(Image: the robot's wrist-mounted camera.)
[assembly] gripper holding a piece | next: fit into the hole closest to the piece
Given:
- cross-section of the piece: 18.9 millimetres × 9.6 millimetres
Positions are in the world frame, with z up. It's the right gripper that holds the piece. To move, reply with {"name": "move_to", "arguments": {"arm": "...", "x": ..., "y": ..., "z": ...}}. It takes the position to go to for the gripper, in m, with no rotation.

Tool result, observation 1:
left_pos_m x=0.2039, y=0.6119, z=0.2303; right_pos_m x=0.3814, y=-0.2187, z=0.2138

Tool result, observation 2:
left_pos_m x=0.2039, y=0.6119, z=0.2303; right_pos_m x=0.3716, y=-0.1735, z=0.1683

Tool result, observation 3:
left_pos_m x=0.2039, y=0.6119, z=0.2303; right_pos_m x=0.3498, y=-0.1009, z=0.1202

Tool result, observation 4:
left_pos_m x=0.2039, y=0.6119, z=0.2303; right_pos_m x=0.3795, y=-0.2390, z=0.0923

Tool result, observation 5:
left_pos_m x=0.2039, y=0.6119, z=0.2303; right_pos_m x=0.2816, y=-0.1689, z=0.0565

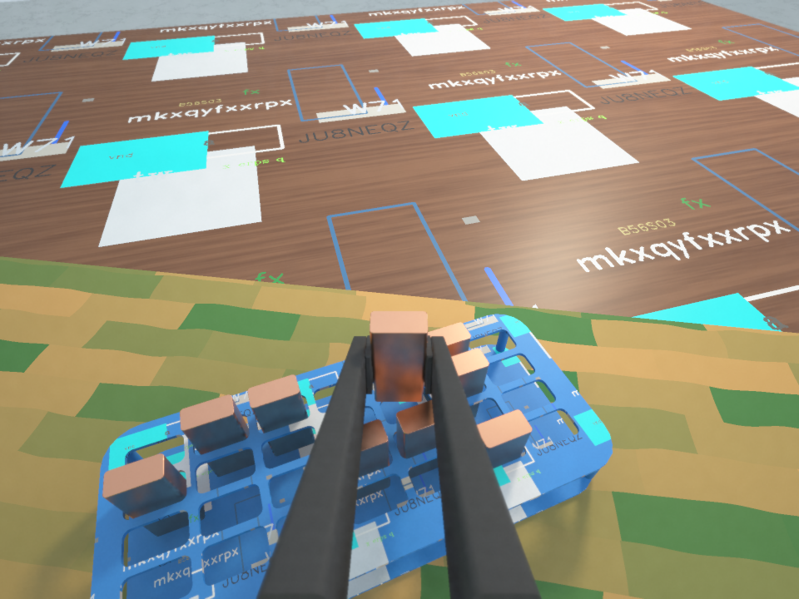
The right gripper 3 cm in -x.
{"name": "move_to", "arguments": {"arm": "right", "x": 0.2516, "y": -0.1689, "z": 0.0565}}
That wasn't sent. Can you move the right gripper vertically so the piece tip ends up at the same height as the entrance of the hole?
{"name": "move_to", "arguments": {"arm": "right", "x": 0.2816, "y": -0.1689, "z": 0.0432}}
